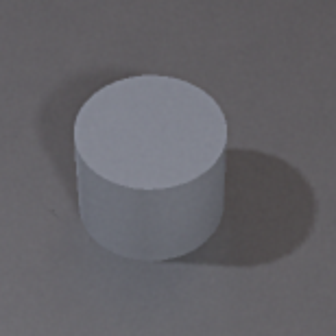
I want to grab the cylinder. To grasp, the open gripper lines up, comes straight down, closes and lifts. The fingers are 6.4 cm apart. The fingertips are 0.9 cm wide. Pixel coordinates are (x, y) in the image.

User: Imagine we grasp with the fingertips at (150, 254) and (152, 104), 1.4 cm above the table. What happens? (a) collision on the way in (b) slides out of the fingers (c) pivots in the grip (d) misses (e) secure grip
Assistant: e
